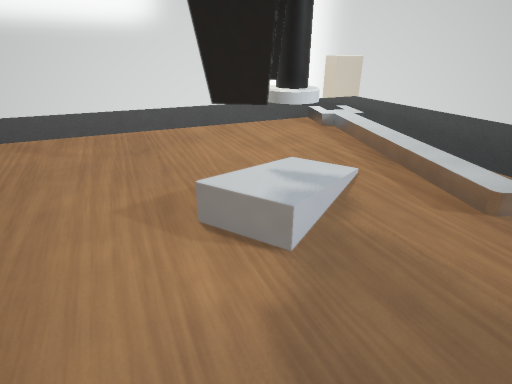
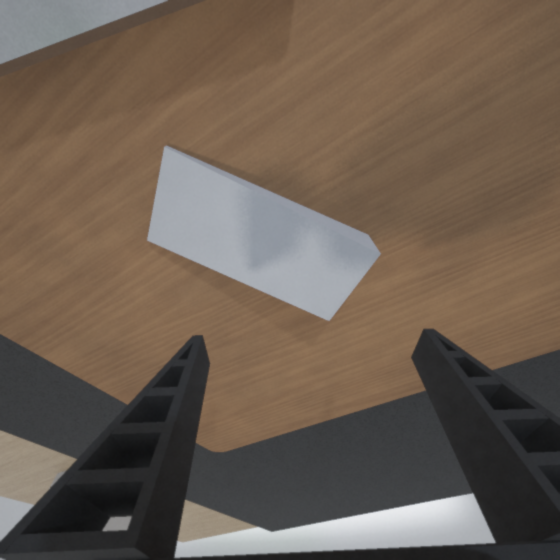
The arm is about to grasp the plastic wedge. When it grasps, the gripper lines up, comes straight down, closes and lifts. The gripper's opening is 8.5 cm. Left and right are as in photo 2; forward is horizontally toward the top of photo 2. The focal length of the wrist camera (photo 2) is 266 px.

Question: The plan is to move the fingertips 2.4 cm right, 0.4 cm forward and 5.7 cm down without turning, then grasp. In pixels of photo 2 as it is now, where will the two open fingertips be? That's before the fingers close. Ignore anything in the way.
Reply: (268, 264) and (415, 260)

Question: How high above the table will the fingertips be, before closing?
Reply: 0.2 cm

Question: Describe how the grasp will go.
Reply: A finger hits the plastic wedge on the way in.

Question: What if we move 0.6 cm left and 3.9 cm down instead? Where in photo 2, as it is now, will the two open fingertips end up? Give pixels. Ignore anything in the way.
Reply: (209, 290) and (371, 285)

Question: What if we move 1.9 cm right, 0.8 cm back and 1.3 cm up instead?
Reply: (254, 390) and (474, 382)

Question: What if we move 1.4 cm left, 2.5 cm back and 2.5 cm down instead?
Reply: (197, 343) and (357, 339)

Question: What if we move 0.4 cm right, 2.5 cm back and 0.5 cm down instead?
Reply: (226, 376) and (405, 370)

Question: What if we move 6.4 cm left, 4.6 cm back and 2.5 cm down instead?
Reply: (115, 370) and (264, 365)

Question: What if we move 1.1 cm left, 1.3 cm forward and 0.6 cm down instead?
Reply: (175, 316) and (392, 310)
